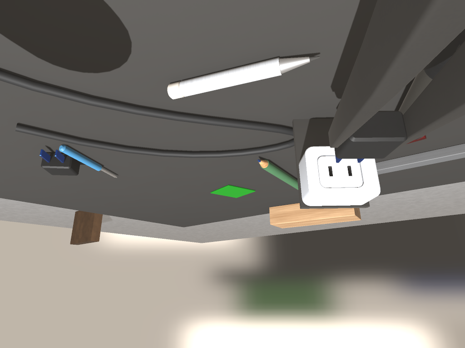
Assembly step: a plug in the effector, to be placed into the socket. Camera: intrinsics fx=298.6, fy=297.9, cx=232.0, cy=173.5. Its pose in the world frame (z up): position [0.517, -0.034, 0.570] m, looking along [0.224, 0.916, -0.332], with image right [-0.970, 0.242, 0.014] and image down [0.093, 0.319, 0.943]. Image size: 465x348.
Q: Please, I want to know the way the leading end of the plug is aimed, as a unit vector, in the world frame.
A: [0.22, 0.98, 0.00]

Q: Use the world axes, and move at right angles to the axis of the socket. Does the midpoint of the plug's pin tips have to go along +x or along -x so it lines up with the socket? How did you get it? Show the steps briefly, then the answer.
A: Move right ≈ 2.4 mm, along [-0.97, 0.23, 0.01]
Move down in the image ≈ 0.8 mm, along [0.01, 0.00, 1.00]
x: 2.4 × -0.97 + 0.8 × 0.01 = -2.3 mm
Answer: -x

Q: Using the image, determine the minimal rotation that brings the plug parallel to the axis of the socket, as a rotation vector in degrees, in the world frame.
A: [0, 0, -1]

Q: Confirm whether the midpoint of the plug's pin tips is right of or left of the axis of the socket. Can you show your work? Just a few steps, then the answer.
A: Leading end at (347, 158), socket at (340, 171)
Gap along the axis ≈ 20.7 mm
Pushed straight in, it lands at (336, 169)
Its miss has a component of 3.7 px left
Scale that way ≈ 1.51 px/mm
Offset = 3.7 / 1.51 = 2.5 mm
Answer: left

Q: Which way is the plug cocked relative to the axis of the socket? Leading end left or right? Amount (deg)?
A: 1 degree right

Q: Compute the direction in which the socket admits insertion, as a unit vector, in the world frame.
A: [0.23, 0.97, 0.00]

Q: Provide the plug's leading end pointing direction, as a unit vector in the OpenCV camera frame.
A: [0.02, 0.33, 0.94]

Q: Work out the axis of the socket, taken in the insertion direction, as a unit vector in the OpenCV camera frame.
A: [0.01, 0.33, 0.94]

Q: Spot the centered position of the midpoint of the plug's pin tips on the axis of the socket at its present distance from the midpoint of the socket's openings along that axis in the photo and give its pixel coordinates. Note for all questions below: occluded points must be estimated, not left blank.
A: (351, 159)
